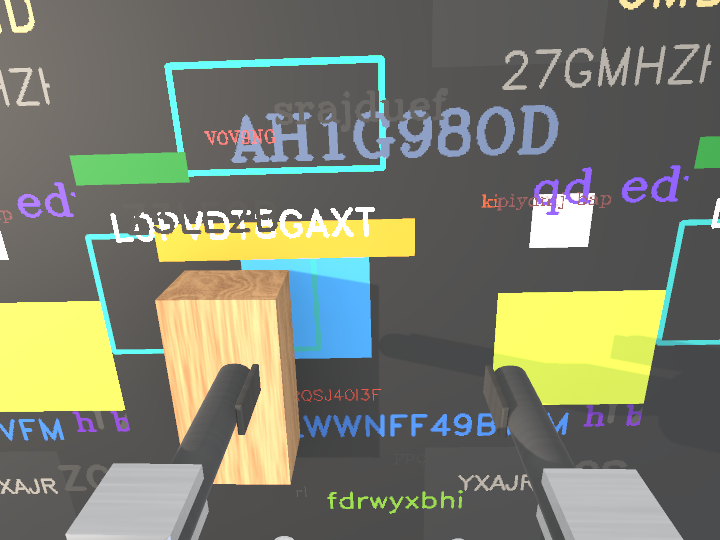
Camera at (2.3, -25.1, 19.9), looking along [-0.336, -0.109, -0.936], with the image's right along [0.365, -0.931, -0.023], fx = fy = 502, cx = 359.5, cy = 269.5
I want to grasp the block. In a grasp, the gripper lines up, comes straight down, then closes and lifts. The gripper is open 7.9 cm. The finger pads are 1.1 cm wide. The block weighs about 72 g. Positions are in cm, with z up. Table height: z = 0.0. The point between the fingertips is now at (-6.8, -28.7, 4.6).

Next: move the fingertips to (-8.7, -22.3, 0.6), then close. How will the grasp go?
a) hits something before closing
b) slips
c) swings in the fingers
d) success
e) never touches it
d

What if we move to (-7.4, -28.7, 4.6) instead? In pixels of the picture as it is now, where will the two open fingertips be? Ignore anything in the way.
(254, 392) and (475, 393)

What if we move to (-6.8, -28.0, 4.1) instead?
(245, 362) and (463, 363)
